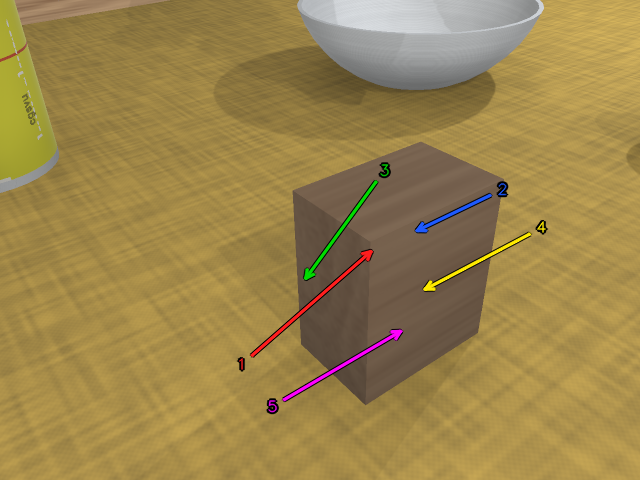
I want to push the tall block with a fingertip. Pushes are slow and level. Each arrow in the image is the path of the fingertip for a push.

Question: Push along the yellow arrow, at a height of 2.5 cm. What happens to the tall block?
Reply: It slides, and turns clockwise by about 45° (seen from above).
